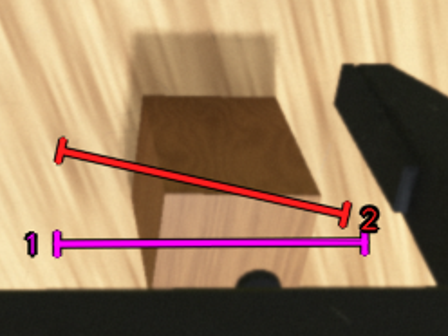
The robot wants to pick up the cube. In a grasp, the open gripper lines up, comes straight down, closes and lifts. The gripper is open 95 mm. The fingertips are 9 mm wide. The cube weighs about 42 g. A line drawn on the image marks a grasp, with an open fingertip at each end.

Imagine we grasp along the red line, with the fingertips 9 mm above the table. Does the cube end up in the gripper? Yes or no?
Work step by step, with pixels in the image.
Open fingertips: [60, 150] and [345, 214]
Way in: clear.
The fingers overlap it by 32 mm from their tips.
Width at the pads: 44 mm
Once gripped, the pads press on it about 15° from head-on.
Weight: about 42 g
Center of mass: [215, 196], 5 mm horizontally from the middle of where it's gripped
The pads can hold that.
Answer: Yes
